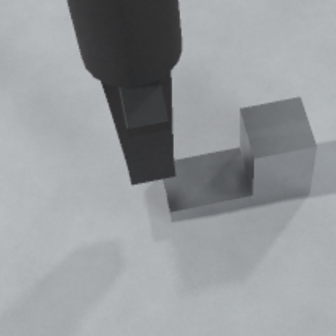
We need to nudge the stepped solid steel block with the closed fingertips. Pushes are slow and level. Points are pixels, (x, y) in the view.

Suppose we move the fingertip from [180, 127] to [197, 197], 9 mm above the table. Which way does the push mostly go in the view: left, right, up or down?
down

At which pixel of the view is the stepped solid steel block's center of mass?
[258, 160]

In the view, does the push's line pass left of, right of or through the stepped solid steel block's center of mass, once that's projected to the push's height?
Left of it

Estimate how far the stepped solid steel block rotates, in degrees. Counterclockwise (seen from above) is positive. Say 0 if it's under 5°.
41
